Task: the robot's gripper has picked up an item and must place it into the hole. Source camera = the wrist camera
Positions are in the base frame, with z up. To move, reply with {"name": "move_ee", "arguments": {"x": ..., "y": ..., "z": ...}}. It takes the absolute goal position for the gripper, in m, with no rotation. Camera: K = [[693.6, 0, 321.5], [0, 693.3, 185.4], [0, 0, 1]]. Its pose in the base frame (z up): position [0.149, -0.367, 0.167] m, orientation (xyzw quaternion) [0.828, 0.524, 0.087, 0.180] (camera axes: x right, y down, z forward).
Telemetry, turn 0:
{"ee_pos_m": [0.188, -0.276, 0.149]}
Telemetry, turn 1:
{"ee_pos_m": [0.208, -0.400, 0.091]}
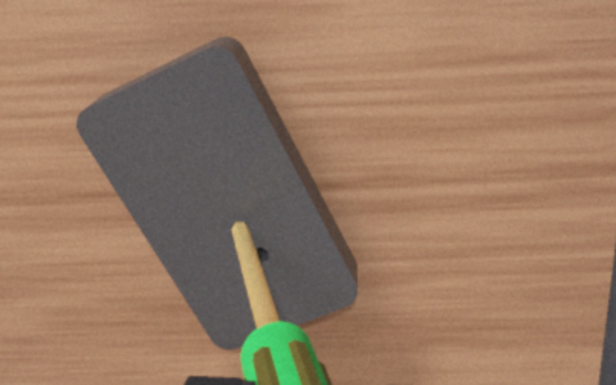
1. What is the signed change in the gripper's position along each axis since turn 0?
[0.020, -0.124, -0.058]

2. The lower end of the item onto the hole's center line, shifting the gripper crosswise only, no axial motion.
{"name": "move_ee", "arguments": {"x": 0.218, "y": -0.400, "z": 0.091}}

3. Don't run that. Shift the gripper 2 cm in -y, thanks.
{"name": "move_ee", "arguments": {"x": 0.208, "y": -0.420, "z": 0.091}}
